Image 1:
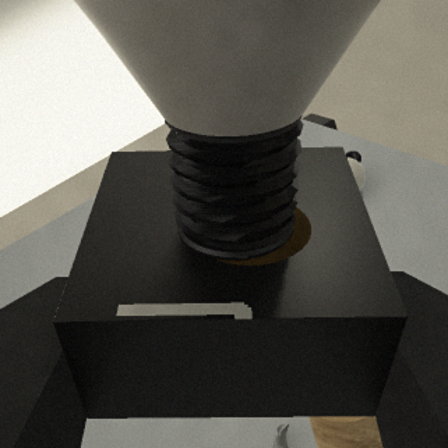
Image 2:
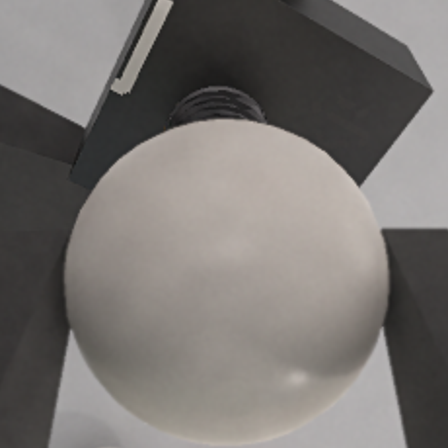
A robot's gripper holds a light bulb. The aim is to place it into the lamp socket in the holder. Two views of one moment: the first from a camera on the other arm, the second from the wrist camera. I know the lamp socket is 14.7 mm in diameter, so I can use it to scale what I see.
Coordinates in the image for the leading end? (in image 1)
(235, 228)

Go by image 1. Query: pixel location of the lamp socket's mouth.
(249, 226)

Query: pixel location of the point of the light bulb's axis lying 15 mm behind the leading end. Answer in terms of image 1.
(232, 96)

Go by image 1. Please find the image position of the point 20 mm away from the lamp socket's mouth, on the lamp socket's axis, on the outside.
(253, 41)

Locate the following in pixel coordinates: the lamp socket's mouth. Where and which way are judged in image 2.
(216, 145)

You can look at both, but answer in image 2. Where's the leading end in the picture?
(217, 134)

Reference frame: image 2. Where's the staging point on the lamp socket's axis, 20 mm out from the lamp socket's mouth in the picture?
(215, 228)

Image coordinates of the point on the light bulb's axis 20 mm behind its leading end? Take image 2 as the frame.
(222, 216)

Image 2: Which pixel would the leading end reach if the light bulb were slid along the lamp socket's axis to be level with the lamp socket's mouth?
(217, 132)

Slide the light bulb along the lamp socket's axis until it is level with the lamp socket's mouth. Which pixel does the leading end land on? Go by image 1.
(235, 231)

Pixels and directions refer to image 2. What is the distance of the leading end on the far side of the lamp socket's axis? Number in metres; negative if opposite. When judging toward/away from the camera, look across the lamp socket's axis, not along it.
-0.0018

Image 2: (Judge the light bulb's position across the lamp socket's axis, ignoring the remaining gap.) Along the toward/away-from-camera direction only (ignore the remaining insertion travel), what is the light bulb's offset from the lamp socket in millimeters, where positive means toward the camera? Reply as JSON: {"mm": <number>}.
{"mm": 1.8}

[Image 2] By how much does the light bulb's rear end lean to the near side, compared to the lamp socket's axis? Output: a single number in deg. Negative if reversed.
0

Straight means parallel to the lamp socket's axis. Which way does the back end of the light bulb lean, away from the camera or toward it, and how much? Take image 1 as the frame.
Away from the camera, 2 degrees.

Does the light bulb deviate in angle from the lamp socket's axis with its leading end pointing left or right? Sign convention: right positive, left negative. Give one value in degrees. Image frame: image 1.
1
